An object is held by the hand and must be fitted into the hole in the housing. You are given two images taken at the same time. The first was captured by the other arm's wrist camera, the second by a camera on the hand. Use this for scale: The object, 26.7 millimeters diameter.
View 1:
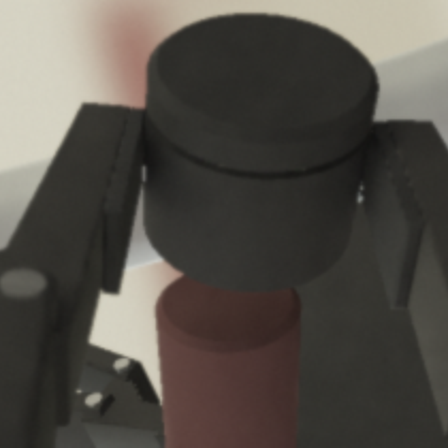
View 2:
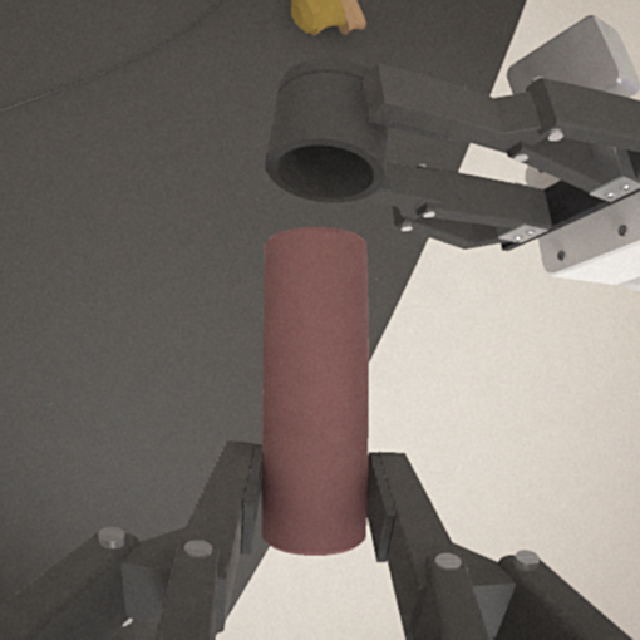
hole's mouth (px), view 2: [325, 173]
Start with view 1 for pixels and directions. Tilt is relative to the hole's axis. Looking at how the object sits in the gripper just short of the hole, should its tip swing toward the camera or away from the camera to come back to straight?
Its tip should swing 9° toward the camera.
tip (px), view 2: [315, 240]
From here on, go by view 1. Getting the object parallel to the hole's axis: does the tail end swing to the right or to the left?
left
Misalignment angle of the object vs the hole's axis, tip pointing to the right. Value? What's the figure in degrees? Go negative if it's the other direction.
-6
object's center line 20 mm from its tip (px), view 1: [229, 377]
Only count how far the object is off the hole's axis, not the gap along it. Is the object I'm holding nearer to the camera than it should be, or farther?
It's farther than it should be.
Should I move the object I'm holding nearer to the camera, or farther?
I should move it nearer.
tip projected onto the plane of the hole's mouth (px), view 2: [323, 169]
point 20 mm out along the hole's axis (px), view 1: [237, 298]
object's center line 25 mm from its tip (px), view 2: [315, 336]
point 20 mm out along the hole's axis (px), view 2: [318, 236]
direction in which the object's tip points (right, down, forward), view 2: [0.01, -0.99, 0.16]
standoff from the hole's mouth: 22.1 mm
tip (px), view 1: [227, 300]
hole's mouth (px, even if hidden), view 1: [247, 218]
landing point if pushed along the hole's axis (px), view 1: [237, 213]
